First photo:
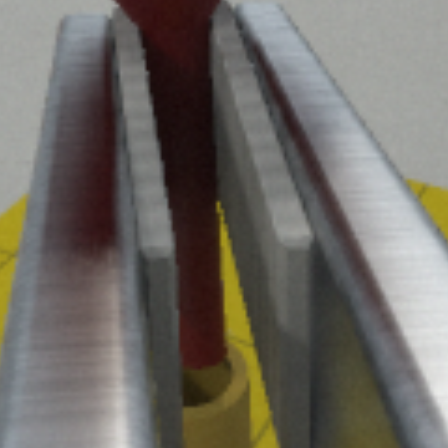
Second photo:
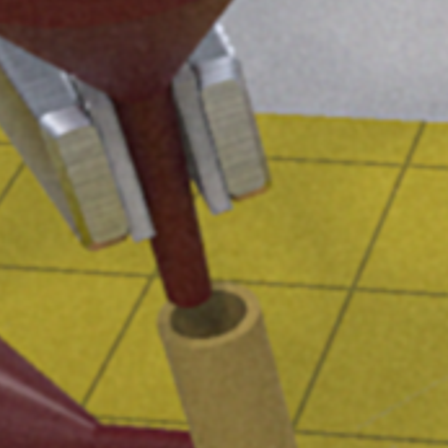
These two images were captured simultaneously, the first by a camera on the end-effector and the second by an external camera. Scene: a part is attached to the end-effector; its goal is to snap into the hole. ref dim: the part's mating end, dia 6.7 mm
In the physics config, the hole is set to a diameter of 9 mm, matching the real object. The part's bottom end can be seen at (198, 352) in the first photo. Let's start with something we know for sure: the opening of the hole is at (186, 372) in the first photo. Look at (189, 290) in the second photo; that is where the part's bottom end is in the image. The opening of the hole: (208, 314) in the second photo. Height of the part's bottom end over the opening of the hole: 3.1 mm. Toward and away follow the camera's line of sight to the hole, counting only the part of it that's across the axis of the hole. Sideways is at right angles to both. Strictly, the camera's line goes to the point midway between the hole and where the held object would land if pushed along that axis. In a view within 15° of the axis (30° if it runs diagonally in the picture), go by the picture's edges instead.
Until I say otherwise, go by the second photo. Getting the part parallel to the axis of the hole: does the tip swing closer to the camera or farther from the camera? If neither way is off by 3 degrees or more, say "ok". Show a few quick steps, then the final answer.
If it were straight, the part would be seen about 53° from end-on
It's seen about 43° from end-on
Its rear end leans 53 - 43 = 10° closer to the camera, so its tip points farther from the camera
Final answer: closer
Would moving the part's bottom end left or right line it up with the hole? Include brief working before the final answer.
Tip at (189, 290), hole at (208, 314)
Gap along the axis ≈ 3.1 mm
Pushed straight in, it lands at (195, 311)
Its miss has a component of 11.9 px left
Scale that way ≈ 8.81 px/mm
Offset = 11.9 / 8.81 = 1.4 mm
Final answer: right
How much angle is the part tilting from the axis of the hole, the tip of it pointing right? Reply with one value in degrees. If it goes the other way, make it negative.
-2
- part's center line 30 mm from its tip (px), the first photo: (173, 41)
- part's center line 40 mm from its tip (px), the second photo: (120, 17)
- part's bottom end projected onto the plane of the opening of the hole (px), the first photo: (200, 380)
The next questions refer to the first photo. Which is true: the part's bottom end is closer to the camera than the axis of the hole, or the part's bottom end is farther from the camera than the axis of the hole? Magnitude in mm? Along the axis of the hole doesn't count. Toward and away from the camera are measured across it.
closer, 1.2 mm
